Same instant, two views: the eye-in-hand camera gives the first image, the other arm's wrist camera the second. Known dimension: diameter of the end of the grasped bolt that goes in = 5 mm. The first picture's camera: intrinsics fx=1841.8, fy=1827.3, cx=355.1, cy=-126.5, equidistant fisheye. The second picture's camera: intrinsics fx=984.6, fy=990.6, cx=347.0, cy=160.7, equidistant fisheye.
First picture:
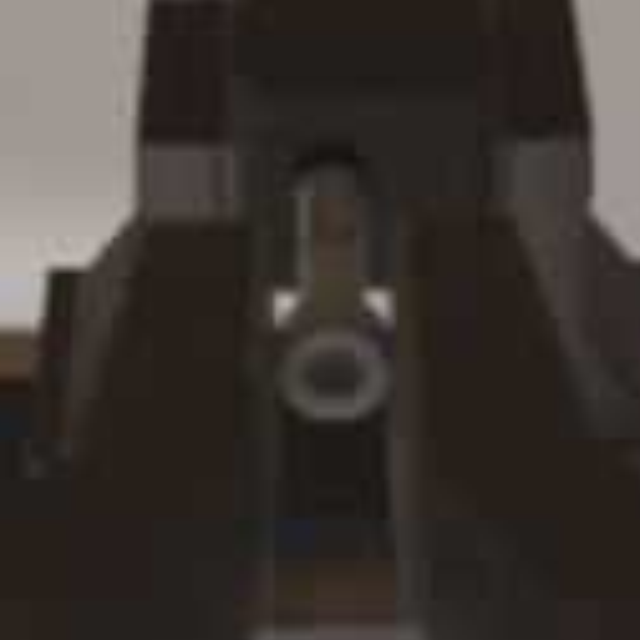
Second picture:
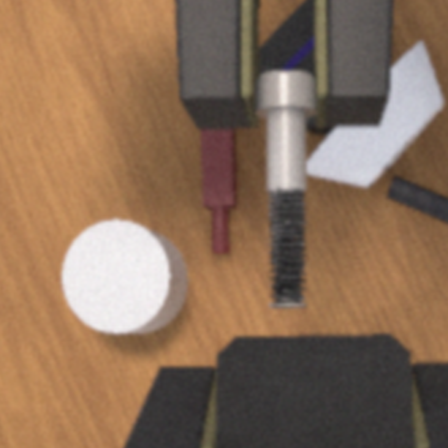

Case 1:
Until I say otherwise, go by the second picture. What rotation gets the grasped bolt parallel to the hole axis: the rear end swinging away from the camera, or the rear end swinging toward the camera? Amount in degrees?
0°
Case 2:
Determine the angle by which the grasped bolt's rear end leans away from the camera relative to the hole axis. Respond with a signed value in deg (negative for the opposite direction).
0
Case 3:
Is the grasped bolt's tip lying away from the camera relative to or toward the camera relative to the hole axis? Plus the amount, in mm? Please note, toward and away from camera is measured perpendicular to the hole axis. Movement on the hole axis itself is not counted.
0 mm
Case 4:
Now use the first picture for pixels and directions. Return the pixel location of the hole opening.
(333, 172)
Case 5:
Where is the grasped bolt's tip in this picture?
(330, 192)
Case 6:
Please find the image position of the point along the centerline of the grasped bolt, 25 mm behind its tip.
(333, 346)
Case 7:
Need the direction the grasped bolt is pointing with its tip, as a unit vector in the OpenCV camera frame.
[-0.02, -0.26, 0.97]
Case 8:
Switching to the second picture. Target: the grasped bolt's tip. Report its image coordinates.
(288, 307)
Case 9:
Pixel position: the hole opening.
(291, 335)
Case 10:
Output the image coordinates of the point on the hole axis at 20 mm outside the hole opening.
(289, 172)
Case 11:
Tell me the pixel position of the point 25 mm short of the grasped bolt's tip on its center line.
(286, 106)
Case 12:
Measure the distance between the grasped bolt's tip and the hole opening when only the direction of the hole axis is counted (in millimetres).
3 mm
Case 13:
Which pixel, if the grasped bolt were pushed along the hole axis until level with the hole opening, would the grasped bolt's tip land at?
(288, 335)
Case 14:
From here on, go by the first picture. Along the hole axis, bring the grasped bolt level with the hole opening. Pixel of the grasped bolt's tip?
(330, 174)
